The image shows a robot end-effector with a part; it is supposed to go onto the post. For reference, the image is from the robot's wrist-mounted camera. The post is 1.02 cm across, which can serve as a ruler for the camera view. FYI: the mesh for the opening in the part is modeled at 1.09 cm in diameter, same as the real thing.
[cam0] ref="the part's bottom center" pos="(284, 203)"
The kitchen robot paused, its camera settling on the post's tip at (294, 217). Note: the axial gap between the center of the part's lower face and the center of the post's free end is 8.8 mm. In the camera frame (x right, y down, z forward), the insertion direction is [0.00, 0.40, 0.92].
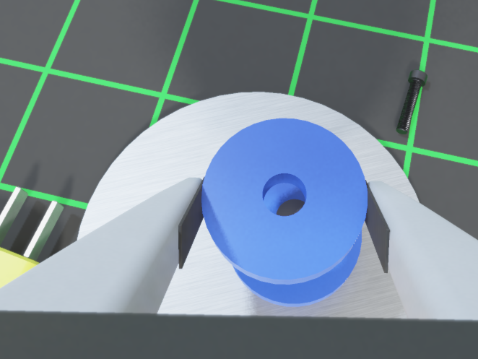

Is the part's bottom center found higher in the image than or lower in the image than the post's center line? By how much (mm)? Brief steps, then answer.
Bottom at (284, 203), post at (294, 217)
Gap along the axis ≈ 8.8 mm
Pushed straight on, it lands at (284, 211)
Its miss has a component of 5.7 px toward the top of the picture
Scale that way ≈ 3.65 px/mm
Offset = 5.7 / 3.65 = 1.6 mm
Answer: Higher, 1.6 mm
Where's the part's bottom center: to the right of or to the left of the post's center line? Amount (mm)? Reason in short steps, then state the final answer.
Bottom at (284, 203), post at (294, 217)
Gap along the axis ≈ 8.8 mm
Pushed straight on, it lands at (284, 211)
Its miss has a component of 10.2 px to the left
Scale that way ≈ 3.71 px/mm
Offset = 10.2 / 3.71 = 2.7 mm
Answer: Left, 2.7 mm
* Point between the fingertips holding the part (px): (284, 195)
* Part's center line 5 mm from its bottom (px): (284, 197)
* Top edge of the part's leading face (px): (284, 129)
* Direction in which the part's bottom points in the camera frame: [0.00, 0.40, 0.91]
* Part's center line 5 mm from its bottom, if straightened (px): (284, 197)
